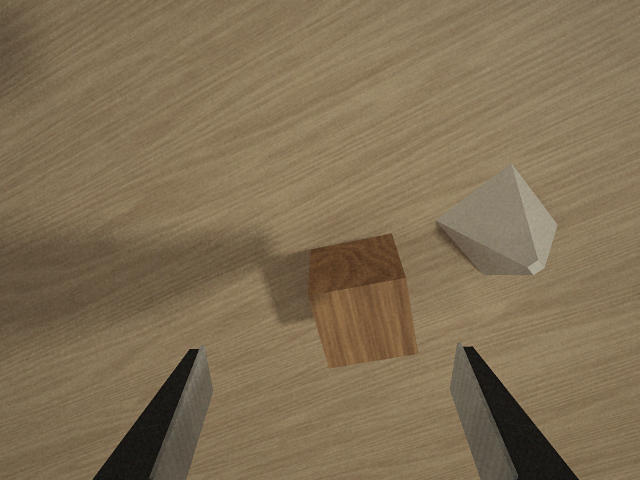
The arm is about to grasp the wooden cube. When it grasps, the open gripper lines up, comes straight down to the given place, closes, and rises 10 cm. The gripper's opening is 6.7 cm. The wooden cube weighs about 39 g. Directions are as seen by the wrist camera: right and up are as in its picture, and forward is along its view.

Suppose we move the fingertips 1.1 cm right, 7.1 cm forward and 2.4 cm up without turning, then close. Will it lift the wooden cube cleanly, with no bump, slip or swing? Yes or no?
Yes

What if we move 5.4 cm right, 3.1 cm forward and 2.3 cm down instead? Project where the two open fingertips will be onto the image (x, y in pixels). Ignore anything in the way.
(385, 406) and (579, 404)

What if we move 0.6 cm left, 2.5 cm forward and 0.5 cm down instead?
(210, 361) and (410, 359)

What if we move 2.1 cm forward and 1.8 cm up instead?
(226, 293) and (432, 291)

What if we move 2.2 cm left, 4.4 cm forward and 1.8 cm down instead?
(181, 381) and (357, 380)

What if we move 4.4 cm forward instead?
(239, 333) and (416, 331)

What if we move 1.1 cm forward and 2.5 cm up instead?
(218, 274) and (441, 271)

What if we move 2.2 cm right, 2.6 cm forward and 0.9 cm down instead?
(295, 372) and (494, 370)
